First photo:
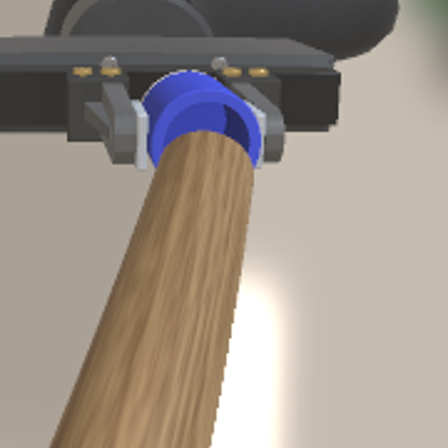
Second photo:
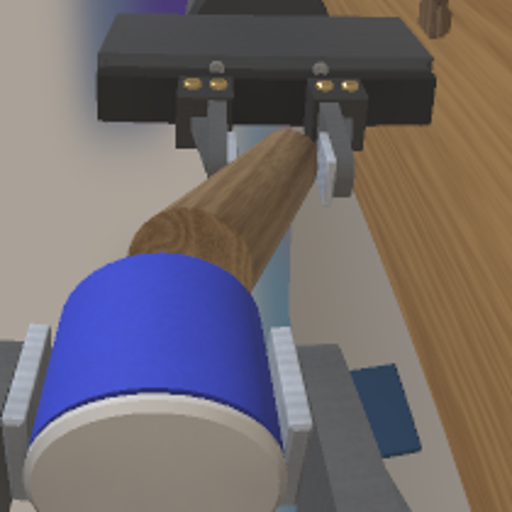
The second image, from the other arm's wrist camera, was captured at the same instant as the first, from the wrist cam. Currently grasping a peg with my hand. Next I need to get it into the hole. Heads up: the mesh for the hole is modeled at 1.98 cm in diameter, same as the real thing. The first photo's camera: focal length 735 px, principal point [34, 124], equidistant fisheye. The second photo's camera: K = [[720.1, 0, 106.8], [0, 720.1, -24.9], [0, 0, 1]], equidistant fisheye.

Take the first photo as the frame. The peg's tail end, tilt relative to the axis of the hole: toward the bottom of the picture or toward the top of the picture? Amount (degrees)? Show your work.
Leading end at [205, 174]
50 mm back along its center line: [160, 349]
If it were straight, that would be at [277, 280]
The difference has a component of 78.3 px toward the bottom of the picture
At about 6.35 px/mm, that's 78.3 / 6.35 = 12.3 mm
Its tail end leans asin(12.3 / 50) = 14° that way, so its leading end points toward the top of the picture
Answer: down, 14°
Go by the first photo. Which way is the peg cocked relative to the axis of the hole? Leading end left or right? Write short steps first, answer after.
Leading end at [205, 174]
50 mm back along its center line: [160, 349]
If it were straight, that would be at [277, 280]
The difference has a component of 103.0 px left
At about 6.95 px/mm, that's 103.0 / 6.95 = 14.8 mm
Its tail end leans asin(14.8 / 50) = 17° that way, so its leading end points right
Answer: right
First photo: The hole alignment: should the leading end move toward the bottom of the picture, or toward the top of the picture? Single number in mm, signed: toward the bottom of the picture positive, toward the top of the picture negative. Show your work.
Leading end at [205, 174], hole at [207, 145]
Gap along the axis ≈ 17.8 mm
Pushed straight in, it lands at [189, 151]
Its miss has a component of 6.1 px toward the bottom of the picture
Scale that way ≈ 4.37 px/mm
Offset = 6.1 / 4.37 = 1.4 mm
Answer: -1.4
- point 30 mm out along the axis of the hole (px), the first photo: [239, 186]
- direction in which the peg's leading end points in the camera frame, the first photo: [0.32, -0.45, 0.84]
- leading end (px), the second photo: [188, 270]
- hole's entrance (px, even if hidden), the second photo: [160, 334]
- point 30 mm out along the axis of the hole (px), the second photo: [162, 223]
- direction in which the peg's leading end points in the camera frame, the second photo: [-0.37, -0.10, -0.92]
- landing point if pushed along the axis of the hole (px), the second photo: [191, 343]
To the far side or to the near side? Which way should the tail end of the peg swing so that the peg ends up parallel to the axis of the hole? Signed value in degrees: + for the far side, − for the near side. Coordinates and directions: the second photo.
-15
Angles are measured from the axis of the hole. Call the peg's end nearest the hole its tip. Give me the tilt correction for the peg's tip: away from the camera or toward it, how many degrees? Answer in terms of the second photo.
Away from the camera, 15°
